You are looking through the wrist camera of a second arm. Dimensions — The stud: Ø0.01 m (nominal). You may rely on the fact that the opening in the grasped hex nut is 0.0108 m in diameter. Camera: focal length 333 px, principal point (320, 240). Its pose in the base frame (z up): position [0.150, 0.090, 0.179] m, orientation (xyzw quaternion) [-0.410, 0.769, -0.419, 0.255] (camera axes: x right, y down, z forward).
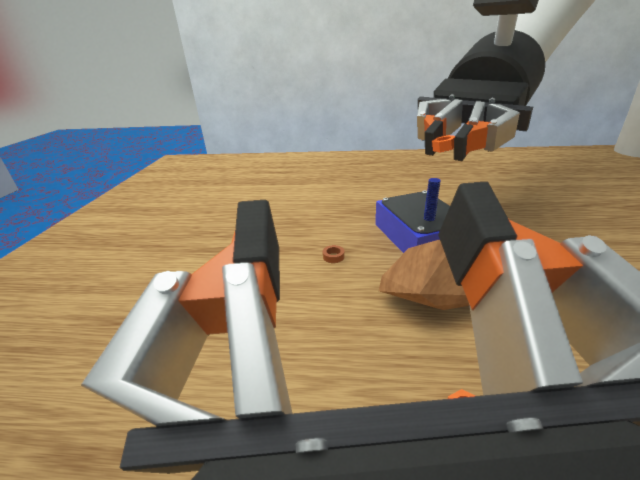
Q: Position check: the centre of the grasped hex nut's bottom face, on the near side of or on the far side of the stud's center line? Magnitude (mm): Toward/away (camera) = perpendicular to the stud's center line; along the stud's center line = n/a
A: Can't tell exactly from this view: somewhere between 12.0 mm to the far side and 22.0 mm to the far side. I'd look again from closer, or from another side.
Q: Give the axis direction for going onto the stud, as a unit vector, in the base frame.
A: [0.00, 0.00, -1.00]
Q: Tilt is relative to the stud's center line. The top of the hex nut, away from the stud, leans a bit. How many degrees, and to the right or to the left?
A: 13° to the left
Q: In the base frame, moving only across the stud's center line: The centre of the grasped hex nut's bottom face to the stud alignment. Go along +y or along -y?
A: +y
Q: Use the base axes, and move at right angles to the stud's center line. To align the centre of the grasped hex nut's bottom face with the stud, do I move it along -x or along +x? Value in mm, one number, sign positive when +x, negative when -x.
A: -5.9
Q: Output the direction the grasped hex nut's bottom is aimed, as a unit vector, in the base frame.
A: [-0.19, -0.14, -0.97]
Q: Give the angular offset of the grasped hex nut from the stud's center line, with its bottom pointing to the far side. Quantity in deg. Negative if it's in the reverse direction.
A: 0
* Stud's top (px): (434, 179)
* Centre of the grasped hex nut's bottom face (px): (445, 148)
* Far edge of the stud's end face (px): (435, 177)
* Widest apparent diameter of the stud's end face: 12 px
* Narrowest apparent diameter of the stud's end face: 4 px
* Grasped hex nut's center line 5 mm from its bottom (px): (444, 142)
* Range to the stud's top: 29.4 cm
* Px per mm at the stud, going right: 1.3
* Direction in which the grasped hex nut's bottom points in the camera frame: [0.27, 0.86, 0.43]
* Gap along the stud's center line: 21.4 mm
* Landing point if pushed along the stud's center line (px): (441, 173)
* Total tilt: 13°
